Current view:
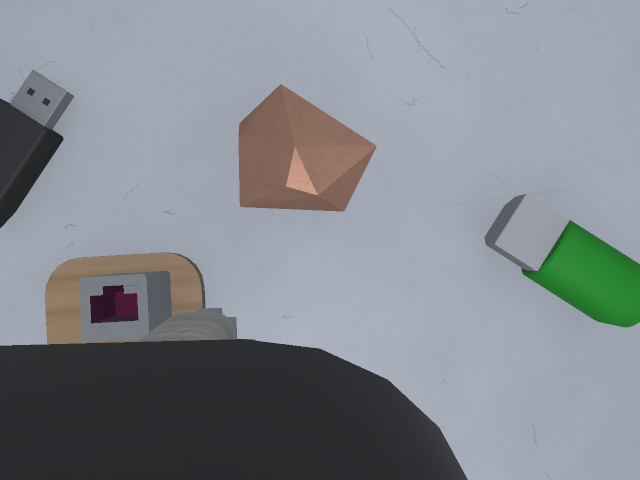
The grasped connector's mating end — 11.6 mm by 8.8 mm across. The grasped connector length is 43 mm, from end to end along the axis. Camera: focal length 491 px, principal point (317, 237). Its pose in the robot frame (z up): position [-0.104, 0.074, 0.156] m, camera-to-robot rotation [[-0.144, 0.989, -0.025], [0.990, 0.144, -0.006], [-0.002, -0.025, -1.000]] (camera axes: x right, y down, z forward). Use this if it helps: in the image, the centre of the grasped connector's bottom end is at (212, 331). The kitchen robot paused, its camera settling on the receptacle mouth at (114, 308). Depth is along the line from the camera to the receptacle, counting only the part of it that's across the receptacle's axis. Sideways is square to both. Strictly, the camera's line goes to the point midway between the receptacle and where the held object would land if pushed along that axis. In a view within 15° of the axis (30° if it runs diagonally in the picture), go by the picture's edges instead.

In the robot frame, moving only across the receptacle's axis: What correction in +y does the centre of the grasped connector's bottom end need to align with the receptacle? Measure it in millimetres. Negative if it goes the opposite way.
-26.6
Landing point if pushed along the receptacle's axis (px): (218, 326)
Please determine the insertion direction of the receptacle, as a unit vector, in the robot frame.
[0.00, 0.00, -1.00]
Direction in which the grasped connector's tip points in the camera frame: [-0.04, -0.03, 1.00]
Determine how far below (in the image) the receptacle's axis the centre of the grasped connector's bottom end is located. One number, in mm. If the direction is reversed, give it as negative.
14.7
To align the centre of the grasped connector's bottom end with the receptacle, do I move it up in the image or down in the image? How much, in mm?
14.7 mm up
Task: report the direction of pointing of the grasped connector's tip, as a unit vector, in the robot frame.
[-0.04, -0.05, -1.00]
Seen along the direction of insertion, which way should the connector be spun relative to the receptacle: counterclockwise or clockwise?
It should be spun counterclockwise.
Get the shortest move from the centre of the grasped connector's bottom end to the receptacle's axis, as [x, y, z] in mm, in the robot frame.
[-0.7, -26.6, 0.0]
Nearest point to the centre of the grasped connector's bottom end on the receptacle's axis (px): (100, 312)
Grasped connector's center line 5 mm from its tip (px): (208, 336)
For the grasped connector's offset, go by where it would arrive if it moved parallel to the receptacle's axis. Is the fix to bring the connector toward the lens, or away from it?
Away from the lens, 22.3 mm.
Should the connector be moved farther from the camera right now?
Yes
